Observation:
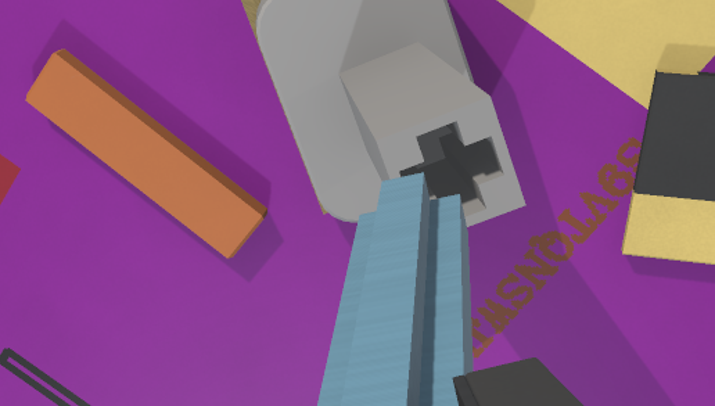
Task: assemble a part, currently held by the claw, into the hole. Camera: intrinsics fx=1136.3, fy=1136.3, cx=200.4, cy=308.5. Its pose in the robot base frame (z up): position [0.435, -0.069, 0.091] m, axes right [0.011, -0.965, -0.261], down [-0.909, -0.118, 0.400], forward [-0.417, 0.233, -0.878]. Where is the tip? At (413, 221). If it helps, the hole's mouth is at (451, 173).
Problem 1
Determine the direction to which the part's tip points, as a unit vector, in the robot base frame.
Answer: [-0.01, 0.07, -1.00]
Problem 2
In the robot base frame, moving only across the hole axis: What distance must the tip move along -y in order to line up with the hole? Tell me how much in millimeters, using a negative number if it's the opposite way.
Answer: 7.9
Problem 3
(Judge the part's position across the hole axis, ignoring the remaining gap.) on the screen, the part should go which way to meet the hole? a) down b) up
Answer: b
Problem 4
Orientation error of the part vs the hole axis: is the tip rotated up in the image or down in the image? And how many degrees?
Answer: 5 deg up
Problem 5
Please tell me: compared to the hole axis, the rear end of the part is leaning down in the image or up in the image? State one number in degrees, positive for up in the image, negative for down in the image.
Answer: -5
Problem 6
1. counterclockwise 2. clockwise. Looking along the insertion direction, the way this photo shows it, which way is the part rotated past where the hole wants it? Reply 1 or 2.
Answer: 2
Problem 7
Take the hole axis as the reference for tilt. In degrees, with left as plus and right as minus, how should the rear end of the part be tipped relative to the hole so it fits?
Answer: -9°
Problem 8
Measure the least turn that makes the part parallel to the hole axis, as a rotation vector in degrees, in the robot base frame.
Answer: [9, 5, 0]
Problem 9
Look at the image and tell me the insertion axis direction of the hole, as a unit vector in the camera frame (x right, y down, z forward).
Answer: [0.04, -0.33, 0.94]
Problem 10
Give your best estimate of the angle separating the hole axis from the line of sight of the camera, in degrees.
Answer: 16
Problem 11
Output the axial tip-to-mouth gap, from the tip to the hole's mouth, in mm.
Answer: 17.2
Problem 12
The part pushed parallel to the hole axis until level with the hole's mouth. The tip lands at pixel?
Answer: (399, 195)
